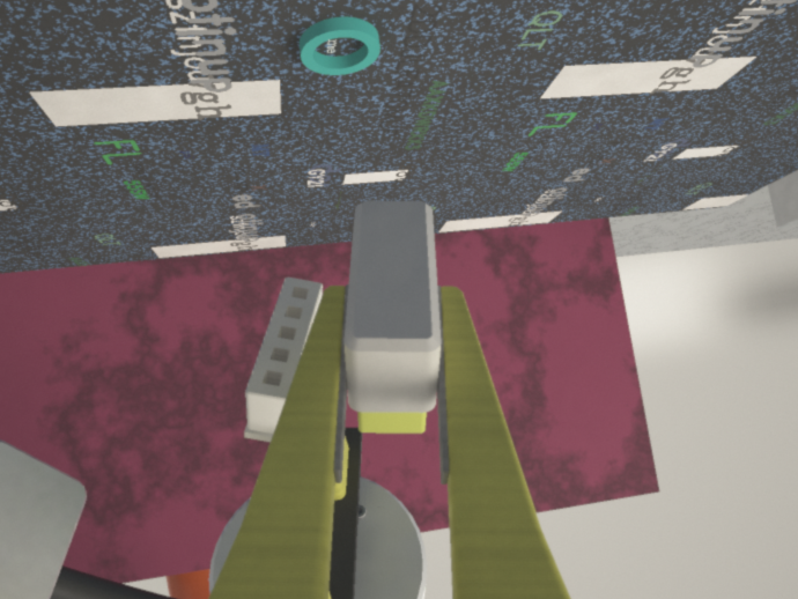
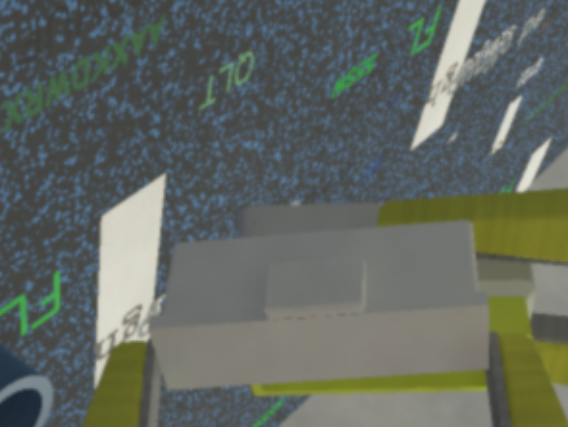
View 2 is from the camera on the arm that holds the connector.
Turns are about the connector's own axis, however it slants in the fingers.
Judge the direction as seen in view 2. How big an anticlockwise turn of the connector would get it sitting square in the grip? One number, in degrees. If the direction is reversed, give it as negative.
-6.2

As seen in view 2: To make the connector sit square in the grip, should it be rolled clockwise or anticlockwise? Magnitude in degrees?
Clockwise, 6.2°

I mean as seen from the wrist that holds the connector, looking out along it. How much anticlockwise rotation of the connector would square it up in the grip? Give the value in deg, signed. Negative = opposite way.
-6.2

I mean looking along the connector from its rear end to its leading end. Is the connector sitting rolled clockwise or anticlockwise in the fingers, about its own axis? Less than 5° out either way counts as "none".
Anticlockwise
